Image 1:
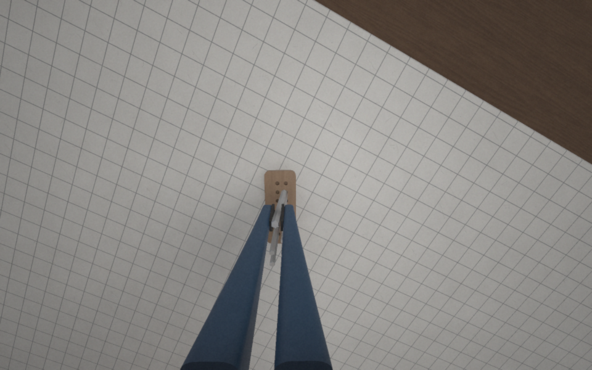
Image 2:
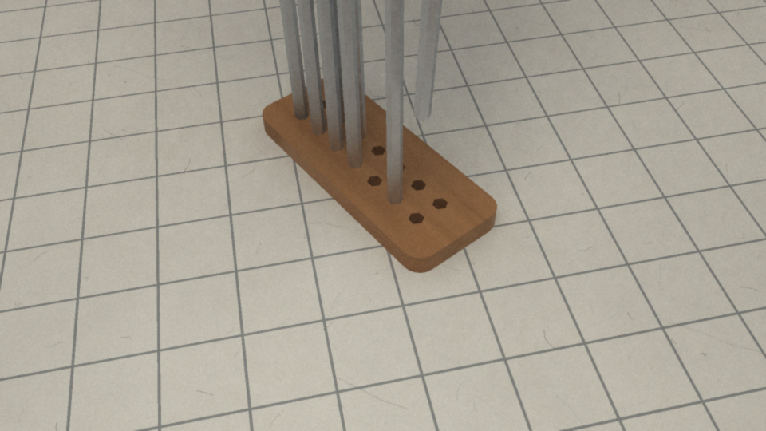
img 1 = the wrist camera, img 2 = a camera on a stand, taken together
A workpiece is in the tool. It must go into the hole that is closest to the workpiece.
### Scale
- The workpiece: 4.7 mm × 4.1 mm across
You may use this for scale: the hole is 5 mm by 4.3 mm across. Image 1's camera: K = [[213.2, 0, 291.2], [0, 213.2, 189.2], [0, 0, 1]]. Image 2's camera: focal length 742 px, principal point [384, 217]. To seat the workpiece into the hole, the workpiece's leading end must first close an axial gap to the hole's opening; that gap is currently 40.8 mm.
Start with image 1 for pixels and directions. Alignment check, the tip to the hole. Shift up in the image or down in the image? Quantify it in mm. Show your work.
Tip at [284, 192], hole at [285, 183]
Gap along the axis ≈ 40.8 mm
Pushed straight in, it lands at [285, 182]
Its miss has a component of 0.4 px up in the image
Scale that way ≈ 0.88 px/mm
Offset = 0.4 / 0.88 = 0.5 mm
=> 0.5 mm down
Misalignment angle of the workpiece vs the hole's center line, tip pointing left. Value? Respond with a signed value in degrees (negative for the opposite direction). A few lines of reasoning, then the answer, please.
Tip at [284, 192]
50 mm back along its center line: [279, 207]
If it were straight, that would be at [281, 209]
The difference has a component of 1.6 px left
At about 1.44 px/mm, that's 1.6 / 1.44 = 1.1 mm
Its back end leans asin(1.1 / 50) = 1° that way, so its tip points right
=> -1
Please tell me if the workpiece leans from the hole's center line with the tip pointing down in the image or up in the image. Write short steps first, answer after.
Tip at [284, 192]
50 mm back along its center line: [279, 207]
If it were straight, that would be at [281, 209]
The difference has a component of 2.6 px up in the image
At about 1.36 px/mm, that's 2.6 / 1.36 = 1.9 mm
Its back end leans asin(1.9 / 50) = 2° that way, so its tip points down in the image
=> down
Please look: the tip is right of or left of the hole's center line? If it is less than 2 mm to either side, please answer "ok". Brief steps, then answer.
Tip at [284, 192], hole at [285, 183]
Gap along the axis ≈ 40.8 mm
Pushed straight in, it lands at [285, 182]
Its miss has a component of 0.5 px left
Scale that way ≈ 0.9 px/mm
Offset = 0.5 / 0.9 = 0.6 mm
=> ok
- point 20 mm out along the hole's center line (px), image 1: [285, 187]
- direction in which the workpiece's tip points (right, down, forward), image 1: [0.02, -0.20, 0.98]
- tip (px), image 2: [422, 115]
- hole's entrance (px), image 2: [416, 218]
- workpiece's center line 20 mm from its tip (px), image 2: [427, 52]
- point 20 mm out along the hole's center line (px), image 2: [417, 171]
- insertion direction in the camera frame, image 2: [0.01, 0.66, 0.75]
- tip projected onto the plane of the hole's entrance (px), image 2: [418, 218]
